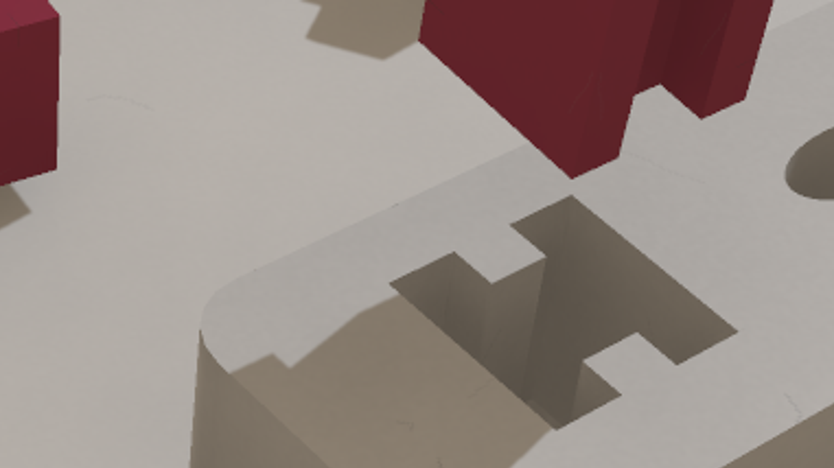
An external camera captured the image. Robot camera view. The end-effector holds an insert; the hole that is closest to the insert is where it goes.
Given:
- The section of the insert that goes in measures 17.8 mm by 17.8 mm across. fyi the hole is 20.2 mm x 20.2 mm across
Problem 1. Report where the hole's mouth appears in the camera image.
(564, 307)
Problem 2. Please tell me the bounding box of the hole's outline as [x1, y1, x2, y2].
[404, 204, 721, 419]
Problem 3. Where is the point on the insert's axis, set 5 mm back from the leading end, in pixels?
(594, 18)
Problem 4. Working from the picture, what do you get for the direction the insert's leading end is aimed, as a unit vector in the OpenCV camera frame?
[-0.16, 0.64, 0.75]
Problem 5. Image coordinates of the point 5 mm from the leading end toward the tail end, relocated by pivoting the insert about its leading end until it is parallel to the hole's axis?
(592, 16)
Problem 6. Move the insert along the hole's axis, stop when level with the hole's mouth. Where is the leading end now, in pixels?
(541, 283)
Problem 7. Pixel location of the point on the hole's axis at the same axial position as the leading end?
(606, 95)
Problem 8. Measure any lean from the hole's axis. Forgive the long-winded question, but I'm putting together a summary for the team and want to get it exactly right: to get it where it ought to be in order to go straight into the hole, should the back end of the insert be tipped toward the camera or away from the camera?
Away
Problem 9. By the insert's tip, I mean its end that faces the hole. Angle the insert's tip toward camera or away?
toward
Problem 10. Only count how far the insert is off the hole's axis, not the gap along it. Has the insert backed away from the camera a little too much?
Yes
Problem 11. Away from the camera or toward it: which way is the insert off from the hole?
away
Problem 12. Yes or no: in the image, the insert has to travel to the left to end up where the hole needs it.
No
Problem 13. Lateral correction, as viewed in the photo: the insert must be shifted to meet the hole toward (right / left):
Right
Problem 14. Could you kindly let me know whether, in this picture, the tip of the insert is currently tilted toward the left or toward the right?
The tip is tilted toward the left.
